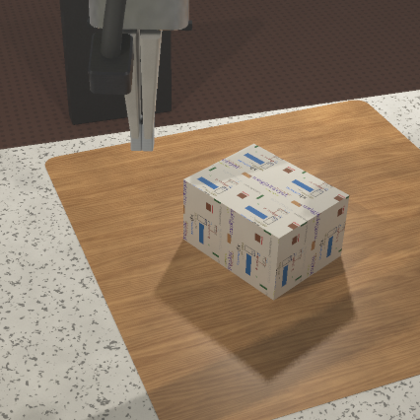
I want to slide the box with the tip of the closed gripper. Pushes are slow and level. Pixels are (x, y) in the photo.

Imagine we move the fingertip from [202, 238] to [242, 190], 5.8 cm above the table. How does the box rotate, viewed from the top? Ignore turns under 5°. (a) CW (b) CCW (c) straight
a
